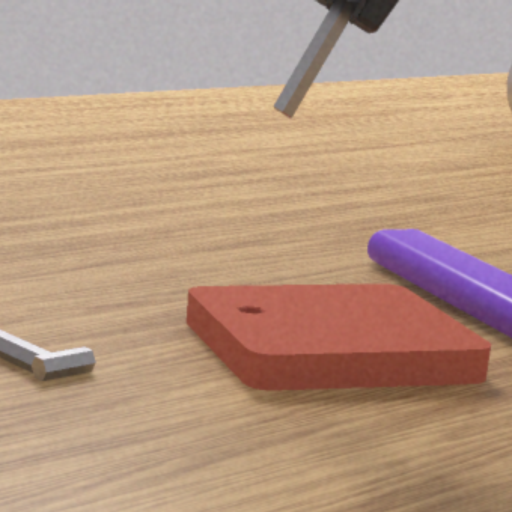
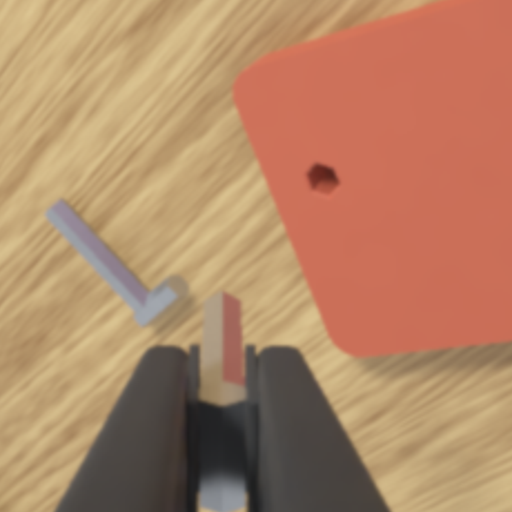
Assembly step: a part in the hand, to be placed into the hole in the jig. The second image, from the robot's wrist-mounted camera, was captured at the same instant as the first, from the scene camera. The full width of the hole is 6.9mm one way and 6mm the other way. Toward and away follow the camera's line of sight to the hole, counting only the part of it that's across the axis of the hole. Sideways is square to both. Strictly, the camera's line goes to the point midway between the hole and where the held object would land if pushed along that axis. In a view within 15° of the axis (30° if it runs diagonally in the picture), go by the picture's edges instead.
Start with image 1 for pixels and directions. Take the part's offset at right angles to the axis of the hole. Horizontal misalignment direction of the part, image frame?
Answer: right

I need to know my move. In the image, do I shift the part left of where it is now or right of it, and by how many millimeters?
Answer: Left of it, 3.7 mm

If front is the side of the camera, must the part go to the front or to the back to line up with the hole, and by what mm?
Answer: To the front, 1.5 mm.
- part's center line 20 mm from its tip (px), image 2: (222, 367)
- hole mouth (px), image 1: (251, 309)
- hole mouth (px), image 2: (322, 180)

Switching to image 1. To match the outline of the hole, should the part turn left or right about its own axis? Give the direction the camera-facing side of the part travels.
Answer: right

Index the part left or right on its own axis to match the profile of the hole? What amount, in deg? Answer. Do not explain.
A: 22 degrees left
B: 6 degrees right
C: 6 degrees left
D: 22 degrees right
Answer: D

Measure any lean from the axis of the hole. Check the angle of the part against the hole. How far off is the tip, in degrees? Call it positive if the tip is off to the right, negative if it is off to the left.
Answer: -27°

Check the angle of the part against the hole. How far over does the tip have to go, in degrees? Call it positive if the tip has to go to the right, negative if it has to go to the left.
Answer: +27°
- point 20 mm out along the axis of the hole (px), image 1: (257, 234)
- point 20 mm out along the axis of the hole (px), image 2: (280, 226)
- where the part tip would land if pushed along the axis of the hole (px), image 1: (265, 309)
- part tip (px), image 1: (281, 113)
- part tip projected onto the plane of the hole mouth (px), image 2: (340, 175)
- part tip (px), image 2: (222, 309)

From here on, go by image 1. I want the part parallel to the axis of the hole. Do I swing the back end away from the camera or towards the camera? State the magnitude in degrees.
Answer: 9 degrees towards
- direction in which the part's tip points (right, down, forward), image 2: [0.00, -0.31, 0.95]
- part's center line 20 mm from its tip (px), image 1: (324, 40)
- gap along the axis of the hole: 50.5 mm
